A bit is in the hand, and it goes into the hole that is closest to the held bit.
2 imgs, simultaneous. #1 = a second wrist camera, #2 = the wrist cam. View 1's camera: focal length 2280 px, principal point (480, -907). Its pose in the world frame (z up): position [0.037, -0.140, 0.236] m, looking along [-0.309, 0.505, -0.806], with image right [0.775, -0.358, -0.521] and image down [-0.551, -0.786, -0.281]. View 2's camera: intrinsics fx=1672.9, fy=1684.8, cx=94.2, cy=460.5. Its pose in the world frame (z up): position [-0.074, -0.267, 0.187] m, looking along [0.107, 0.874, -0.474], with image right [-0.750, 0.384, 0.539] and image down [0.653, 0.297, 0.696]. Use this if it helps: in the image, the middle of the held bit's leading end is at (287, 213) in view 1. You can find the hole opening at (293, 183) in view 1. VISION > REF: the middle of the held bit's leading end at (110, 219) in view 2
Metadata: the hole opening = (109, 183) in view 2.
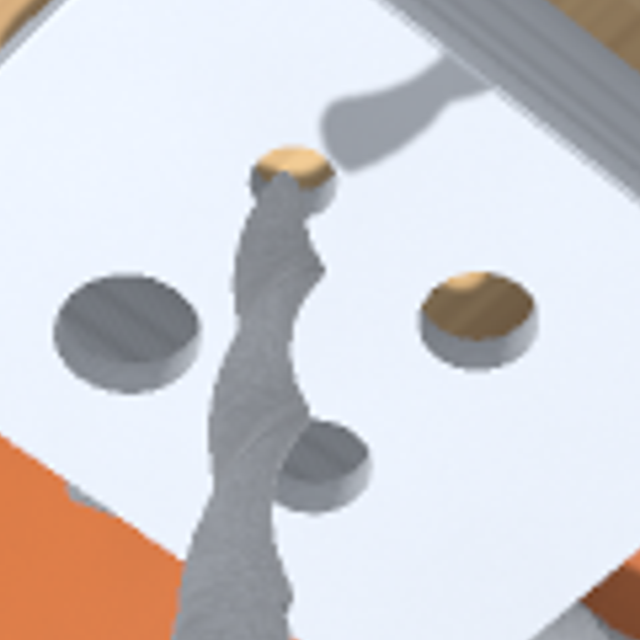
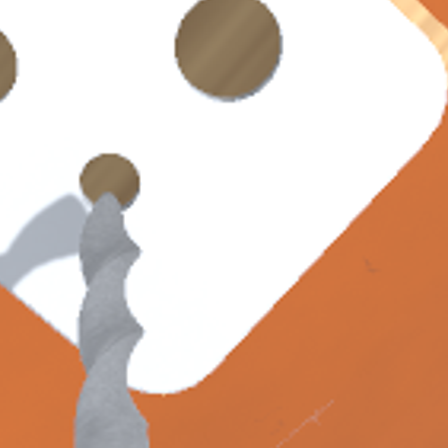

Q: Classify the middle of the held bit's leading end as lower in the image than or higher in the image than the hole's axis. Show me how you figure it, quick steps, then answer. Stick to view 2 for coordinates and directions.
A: Leading end at (110, 219), hole at (109, 183)
Gap along the axis ≈ 5.9 mm
Pushed straight in, it lands at (110, 207)
Its miss has a component of 23.1 px down in the image
Scale that way ≈ 8.88 px/mm
Offset = 23.1 / 8.88 = 2.6 mm
Answer: lower
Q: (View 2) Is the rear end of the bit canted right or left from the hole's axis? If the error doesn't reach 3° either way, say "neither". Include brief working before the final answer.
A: Leading end at (110, 219)
30 mm back along its center line: (111, 364)
If it were straight, that would be at (108, 296)
The difference has a component of 2.8 px right
At about 10.72 px/mm, that's 2.8 / 10.72 = 0.3 mm
Its rear end leans asin(0.3 / 30) = 1° that way, so its leading end points left
Answer: neither
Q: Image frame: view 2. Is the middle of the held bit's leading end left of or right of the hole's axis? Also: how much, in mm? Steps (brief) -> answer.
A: Leading end at (110, 219), hole at (109, 183)
Gap along the axis ≈ 5.9 mm
Pushed straight in, it lands at (110, 207)
Its miss has a component of 1.2 px right
Scale that way ≈ 8.93 px/mm
Offset = 1.2 / 8.93 = 0.1 mm
Answer: right, 0.1 mm
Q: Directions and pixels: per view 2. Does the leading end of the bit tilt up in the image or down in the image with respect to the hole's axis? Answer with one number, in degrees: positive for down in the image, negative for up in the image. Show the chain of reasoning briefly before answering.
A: Leading end at (110, 219)
30 mm back along its center line: (111, 364)
If it were straight, that would be at (108, 296)
The difference has a component of 71.0 px down in the image
At about 10.35 px/mm, that's 71.0 / 10.35 = 6.9 mm
Its rear end leans asin(6.9 / 30) = 13° that way, so its leading end points up in the image
Answer: -13
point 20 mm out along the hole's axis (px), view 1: (274, 397)
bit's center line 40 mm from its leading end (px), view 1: (236, 593)
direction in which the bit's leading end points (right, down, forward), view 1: [-0.01, -0.05, 1.00]
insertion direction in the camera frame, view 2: [0.01, -0.37, 0.93]
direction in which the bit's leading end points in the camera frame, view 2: [0.01, -0.57, 0.82]
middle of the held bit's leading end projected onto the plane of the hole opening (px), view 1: (292, 155)
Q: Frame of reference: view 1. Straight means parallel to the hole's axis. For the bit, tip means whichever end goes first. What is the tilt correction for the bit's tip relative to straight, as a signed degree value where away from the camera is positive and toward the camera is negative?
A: -13°
